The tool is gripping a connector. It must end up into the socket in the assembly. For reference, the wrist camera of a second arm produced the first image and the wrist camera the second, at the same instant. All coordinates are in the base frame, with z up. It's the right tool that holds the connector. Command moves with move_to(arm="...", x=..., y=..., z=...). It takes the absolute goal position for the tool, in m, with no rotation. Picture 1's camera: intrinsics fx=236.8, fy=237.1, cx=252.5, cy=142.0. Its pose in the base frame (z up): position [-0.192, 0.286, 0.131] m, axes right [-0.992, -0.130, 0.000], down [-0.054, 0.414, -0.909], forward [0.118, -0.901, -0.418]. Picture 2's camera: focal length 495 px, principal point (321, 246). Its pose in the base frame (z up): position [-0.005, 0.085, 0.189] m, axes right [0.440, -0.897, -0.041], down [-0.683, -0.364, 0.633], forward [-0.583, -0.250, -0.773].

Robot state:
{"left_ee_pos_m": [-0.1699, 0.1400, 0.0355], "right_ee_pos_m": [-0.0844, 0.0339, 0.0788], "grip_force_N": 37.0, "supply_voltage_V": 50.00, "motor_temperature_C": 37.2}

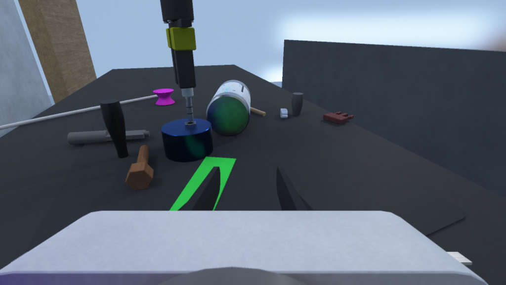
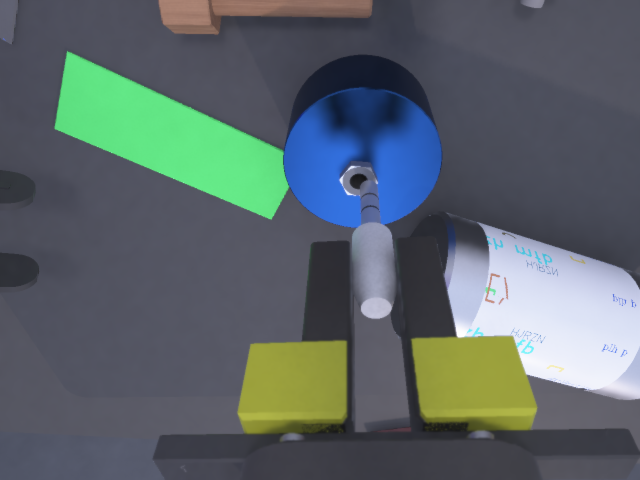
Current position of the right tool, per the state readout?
[-0.0844, 0.0339, 0.0788]
